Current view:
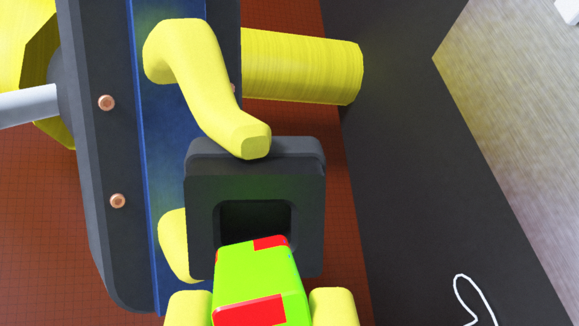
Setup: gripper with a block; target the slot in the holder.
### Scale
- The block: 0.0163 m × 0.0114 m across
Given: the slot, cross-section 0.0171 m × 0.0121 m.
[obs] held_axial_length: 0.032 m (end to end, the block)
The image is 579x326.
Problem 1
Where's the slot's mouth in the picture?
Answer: [255, 228]
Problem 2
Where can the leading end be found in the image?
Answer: [255, 263]
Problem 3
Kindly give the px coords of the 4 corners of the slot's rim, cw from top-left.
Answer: [218, 206], [291, 205], [291, 250], [220, 251]
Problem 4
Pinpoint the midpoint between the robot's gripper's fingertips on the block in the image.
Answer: [262, 305]
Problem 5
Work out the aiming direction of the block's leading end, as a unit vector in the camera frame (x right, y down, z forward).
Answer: [-0.11, -0.16, 0.98]
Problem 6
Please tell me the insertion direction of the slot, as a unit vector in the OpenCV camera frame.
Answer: [-0.05, -0.36, 0.93]
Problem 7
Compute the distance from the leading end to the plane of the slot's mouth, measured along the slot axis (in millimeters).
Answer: 8
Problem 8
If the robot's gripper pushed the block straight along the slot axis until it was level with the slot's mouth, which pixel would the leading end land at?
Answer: [255, 246]
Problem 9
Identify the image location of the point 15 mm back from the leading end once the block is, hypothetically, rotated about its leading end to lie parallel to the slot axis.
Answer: [254, 303]
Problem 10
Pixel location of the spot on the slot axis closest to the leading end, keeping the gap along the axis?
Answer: [255, 245]
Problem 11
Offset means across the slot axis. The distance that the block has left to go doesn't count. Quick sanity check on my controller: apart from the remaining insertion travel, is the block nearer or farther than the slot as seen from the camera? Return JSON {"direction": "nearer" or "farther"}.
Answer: {"direction": "farther"}
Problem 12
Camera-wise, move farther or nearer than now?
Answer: Nearer
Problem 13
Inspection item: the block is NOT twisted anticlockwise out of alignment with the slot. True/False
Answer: False
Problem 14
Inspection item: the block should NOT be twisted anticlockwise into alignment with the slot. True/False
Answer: True
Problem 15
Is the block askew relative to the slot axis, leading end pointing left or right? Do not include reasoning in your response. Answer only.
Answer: left
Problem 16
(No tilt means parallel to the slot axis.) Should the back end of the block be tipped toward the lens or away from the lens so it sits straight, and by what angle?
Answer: Away from the lens, 11°
